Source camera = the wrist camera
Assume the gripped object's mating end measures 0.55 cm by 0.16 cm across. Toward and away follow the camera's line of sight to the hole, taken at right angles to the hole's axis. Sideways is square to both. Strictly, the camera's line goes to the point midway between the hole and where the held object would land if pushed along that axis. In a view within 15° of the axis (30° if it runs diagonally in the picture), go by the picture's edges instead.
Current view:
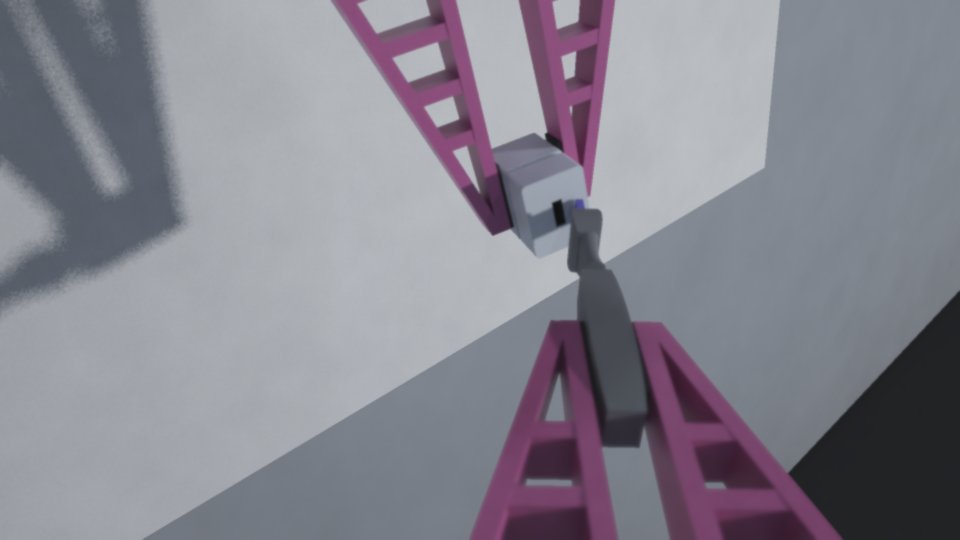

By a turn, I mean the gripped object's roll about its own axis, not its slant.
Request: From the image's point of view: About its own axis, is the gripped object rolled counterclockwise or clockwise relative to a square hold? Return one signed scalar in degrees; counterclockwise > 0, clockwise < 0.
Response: 0

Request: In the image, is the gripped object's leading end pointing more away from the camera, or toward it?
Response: away

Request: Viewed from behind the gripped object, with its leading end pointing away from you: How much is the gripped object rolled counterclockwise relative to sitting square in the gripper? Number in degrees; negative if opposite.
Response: 0
